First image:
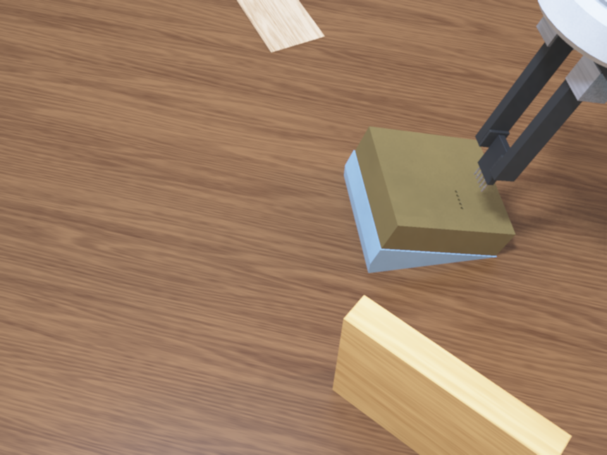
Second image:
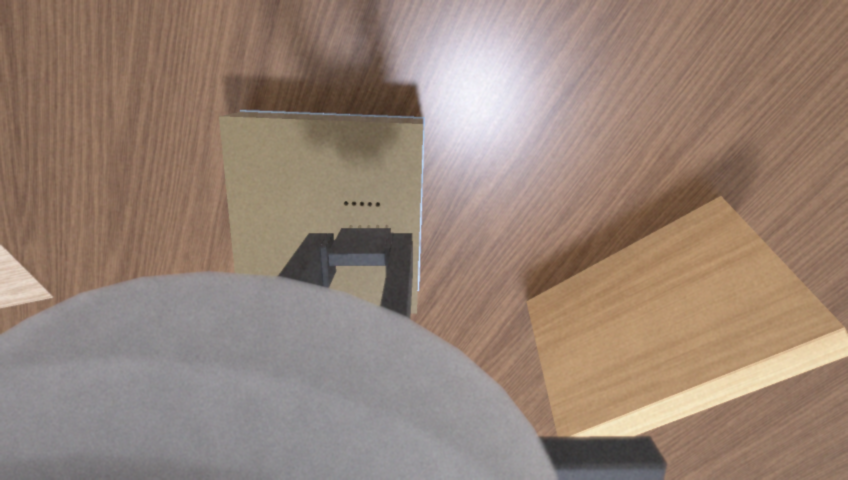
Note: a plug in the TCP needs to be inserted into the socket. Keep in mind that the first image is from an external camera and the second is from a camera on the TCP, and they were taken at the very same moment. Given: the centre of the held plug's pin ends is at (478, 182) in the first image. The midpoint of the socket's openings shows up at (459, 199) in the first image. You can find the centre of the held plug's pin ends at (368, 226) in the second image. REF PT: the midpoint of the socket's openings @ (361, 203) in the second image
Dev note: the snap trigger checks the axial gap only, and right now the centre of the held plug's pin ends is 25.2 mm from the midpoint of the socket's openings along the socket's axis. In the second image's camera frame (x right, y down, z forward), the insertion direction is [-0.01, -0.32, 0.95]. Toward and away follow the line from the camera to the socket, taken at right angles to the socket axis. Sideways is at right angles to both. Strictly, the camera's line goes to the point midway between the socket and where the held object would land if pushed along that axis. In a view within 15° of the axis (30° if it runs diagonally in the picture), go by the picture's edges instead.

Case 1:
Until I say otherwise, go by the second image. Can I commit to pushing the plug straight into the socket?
Not yet. Twist the plug 2° clockwise, as seen from its back end. Shift the plug 6.3 mm to the left. Then slide it straight in.
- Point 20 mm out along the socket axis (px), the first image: (474, 180)
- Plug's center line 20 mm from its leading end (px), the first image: (494, 162)
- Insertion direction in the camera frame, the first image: [-0.33, 0.59, 0.74]
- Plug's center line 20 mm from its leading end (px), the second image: (362, 243)
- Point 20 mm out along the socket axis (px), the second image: (355, 216)
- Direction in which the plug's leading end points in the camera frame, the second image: [-0.01, -0.32, 0.95]
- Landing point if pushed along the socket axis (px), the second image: (375, 209)
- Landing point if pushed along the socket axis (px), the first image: (459, 206)
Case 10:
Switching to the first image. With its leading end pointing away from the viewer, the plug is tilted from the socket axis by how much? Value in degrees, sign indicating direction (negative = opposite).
0
